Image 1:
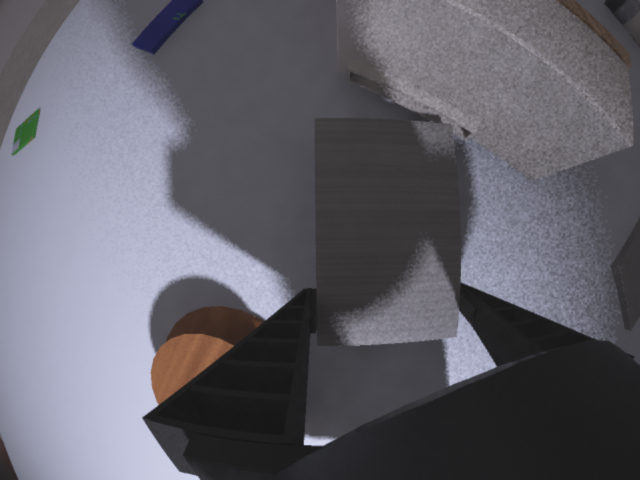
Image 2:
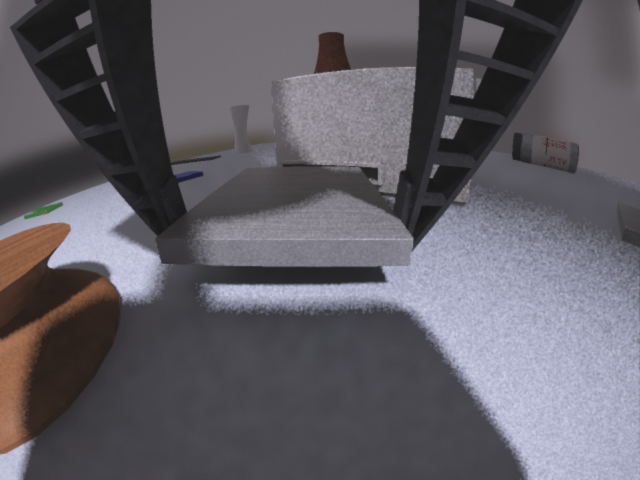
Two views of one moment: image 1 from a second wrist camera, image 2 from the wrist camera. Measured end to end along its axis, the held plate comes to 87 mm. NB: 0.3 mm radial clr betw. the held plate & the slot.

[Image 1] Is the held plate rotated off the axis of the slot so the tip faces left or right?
Left

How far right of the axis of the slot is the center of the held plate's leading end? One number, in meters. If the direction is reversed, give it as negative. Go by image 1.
-0.0060

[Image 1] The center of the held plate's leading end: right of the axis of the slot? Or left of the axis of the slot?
Left

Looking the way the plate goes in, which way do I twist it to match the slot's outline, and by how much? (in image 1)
Counterclockwise, 2.7°

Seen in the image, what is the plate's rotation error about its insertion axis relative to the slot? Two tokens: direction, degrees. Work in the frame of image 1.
clockwise 2.7

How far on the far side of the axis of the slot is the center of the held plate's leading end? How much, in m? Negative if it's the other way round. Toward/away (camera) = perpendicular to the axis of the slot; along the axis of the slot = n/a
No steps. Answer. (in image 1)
-0.0015

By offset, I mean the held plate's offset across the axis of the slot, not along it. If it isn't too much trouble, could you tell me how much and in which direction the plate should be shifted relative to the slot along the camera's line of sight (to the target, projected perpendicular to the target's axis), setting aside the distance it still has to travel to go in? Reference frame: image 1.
1.5 mm away from the camera
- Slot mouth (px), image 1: [410, 103]
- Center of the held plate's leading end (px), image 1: [385, 121]
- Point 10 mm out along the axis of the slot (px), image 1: [402, 121]
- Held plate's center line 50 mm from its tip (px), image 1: [390, 247]
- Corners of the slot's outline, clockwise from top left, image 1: [350, 71], [471, 132], [465, 138], [349, 80]
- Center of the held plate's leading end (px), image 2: [302, 172]
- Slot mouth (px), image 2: [326, 171]
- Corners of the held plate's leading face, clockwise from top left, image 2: [246, 168], [358, 166], [358, 179], [247, 180]
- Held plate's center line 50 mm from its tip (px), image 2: [292, 201]
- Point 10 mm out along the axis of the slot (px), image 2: [317, 174]
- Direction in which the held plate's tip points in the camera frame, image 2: [0.00, -0.41, 0.91]
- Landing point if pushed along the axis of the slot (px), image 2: [316, 168]
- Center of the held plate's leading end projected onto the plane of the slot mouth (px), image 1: [398, 95]

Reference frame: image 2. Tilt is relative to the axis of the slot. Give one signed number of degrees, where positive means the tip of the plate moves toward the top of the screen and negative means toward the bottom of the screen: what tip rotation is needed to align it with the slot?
-9.6
